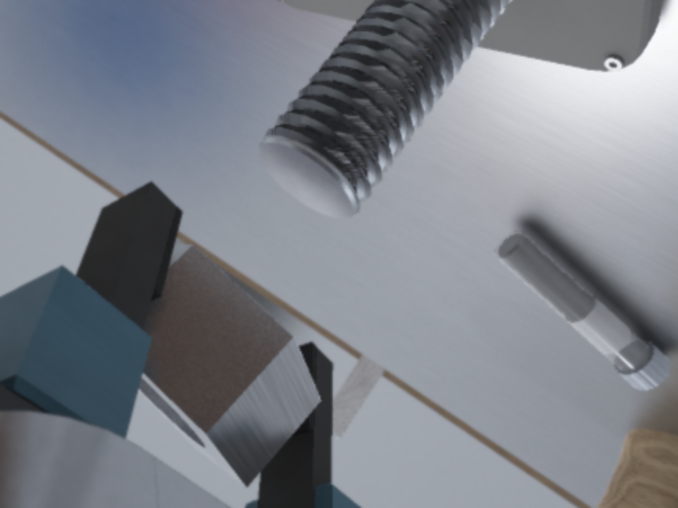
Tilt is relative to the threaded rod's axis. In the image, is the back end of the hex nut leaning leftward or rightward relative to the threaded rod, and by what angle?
Leftward, 7°
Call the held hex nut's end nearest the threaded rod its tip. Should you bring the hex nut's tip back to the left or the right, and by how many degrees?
The left, 7°
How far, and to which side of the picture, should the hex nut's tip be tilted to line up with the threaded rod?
7° to the left
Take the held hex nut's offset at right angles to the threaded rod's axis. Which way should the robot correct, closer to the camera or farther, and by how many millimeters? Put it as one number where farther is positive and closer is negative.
-4.5 mm
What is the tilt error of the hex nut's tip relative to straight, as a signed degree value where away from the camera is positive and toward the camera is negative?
+5°
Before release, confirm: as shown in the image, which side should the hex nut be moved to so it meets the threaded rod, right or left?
Left
